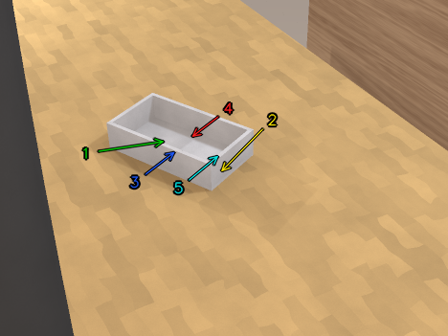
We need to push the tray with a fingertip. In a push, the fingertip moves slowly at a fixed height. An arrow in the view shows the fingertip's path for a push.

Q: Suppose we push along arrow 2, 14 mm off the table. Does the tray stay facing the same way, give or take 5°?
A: No.
